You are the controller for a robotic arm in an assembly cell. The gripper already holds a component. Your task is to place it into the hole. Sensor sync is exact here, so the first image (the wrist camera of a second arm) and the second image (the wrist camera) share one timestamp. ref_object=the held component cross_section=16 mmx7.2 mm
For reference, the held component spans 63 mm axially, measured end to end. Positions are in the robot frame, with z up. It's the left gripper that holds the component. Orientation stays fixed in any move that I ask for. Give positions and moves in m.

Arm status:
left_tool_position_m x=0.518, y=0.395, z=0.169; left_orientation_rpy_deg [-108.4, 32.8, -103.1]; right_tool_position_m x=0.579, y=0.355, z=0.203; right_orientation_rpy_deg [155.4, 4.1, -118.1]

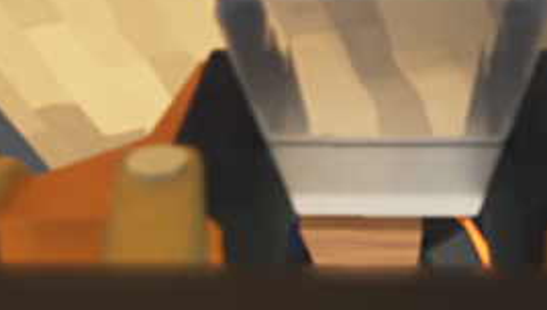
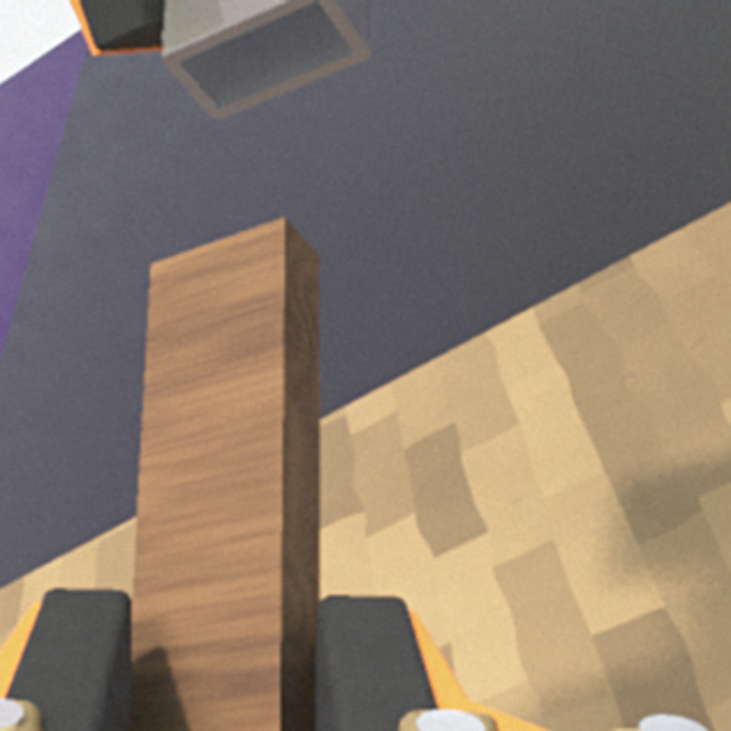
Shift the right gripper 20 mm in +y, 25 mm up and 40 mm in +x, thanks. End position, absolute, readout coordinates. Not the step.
x=0.619, y=0.375, z=0.228
